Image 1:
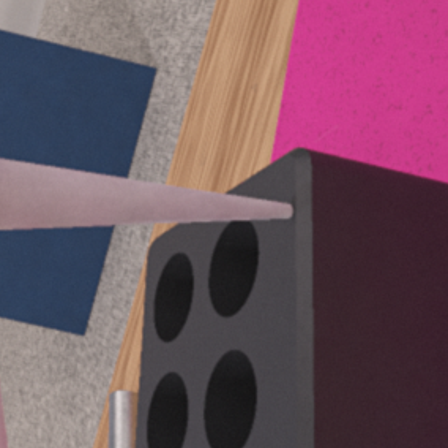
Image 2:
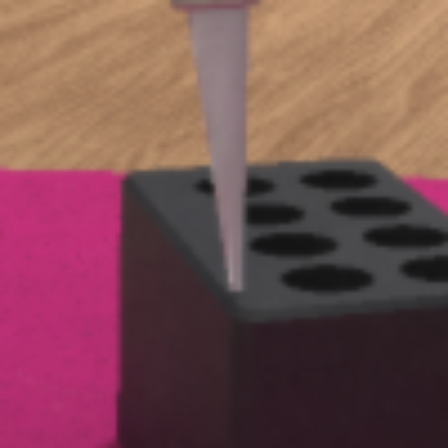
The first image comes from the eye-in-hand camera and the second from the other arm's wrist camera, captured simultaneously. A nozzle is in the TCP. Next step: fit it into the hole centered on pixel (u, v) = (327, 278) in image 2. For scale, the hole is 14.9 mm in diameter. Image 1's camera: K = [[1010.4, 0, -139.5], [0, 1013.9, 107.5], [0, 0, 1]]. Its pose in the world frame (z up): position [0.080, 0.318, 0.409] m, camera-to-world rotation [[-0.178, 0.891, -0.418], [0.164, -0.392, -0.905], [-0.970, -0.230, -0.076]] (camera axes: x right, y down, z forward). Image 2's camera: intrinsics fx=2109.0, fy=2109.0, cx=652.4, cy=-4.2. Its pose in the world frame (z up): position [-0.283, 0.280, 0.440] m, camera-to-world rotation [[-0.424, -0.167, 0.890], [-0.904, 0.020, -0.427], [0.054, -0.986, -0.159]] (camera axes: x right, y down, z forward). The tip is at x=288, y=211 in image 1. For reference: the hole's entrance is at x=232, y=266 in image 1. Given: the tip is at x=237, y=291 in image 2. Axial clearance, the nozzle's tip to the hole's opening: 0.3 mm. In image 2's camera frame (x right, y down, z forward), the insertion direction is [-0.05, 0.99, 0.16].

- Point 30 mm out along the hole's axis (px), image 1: x=36, y=221
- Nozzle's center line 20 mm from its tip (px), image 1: x=150, y=203
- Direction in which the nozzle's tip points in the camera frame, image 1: [0.98, 0.07, 0.19]
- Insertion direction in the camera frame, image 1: [0.97, 0.23, 0.08]
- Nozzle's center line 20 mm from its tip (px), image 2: x=228, y=161
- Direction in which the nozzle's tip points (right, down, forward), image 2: [0.07, 1.00, 0.00]
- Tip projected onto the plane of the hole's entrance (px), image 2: x=237, y=293
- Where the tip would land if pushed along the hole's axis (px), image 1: x=290, y=211
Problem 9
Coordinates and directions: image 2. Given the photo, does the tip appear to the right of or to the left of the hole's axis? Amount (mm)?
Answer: Left, 14 mm
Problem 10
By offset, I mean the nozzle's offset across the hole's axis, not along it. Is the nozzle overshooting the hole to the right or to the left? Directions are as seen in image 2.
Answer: left
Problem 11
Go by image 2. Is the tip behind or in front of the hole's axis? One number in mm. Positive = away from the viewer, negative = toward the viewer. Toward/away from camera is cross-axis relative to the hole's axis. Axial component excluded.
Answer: -8
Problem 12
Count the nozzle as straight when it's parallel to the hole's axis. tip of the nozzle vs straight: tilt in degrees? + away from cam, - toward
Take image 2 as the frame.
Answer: -10.0°
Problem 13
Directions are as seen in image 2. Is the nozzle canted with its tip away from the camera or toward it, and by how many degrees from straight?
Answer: Tip toward the camera, 10.0°
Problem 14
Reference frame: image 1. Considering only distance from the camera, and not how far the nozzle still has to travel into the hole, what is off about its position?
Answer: It is too close to the camera
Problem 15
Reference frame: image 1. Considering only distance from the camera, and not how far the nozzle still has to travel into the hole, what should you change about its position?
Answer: Move it farther from the camera
